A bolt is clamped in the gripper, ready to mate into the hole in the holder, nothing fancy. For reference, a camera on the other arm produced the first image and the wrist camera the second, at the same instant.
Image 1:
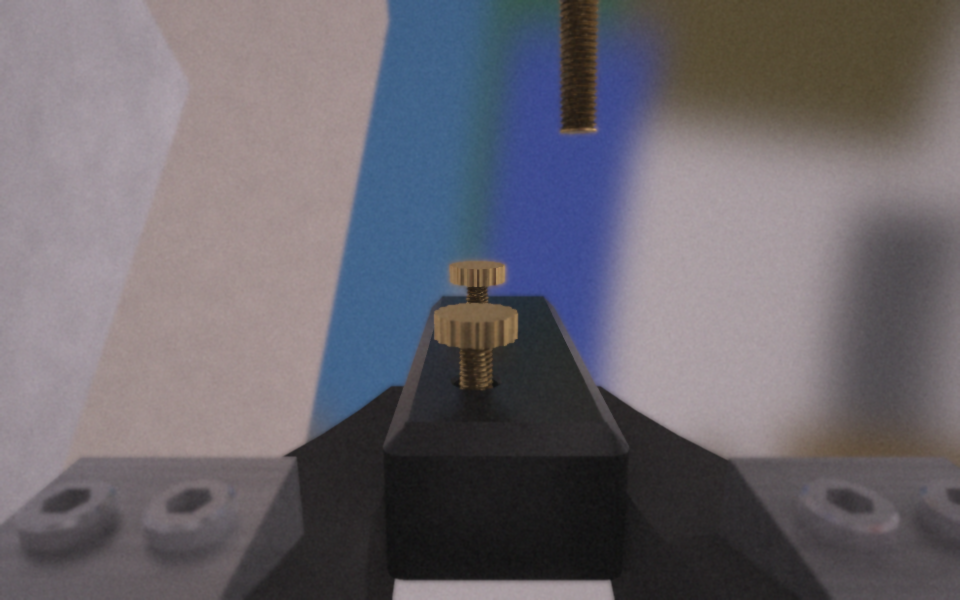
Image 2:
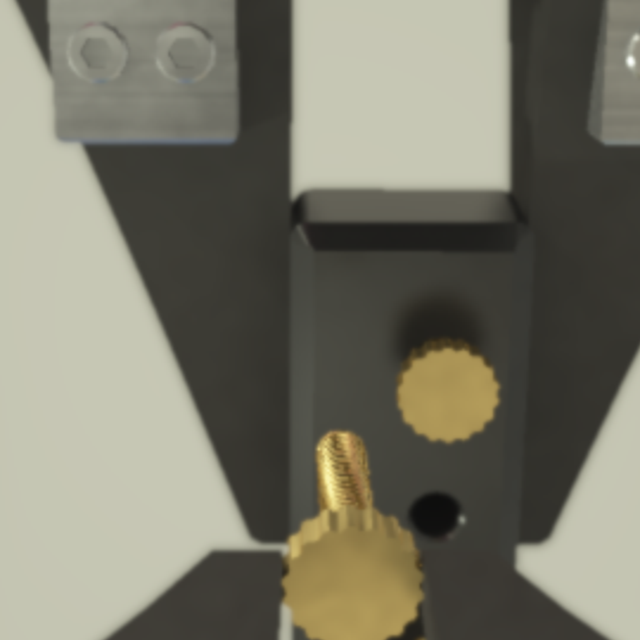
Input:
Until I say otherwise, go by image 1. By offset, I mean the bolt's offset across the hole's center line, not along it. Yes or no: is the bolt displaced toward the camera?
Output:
Yes

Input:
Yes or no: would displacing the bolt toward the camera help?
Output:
No

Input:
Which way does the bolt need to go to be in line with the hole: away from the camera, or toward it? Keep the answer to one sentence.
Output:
It needs to go away from the camera.

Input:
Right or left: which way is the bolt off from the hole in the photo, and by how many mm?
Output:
Right, 12 mm

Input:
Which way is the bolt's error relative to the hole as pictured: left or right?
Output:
Right

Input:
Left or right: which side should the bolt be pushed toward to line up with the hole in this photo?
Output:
left

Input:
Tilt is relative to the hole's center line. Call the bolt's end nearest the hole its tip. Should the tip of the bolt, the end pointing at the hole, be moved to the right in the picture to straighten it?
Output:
No

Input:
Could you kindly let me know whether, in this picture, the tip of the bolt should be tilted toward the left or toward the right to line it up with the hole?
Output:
The tip should be tilted toward the left.

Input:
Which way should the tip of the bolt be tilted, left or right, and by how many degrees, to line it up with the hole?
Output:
Left, 2 degrees
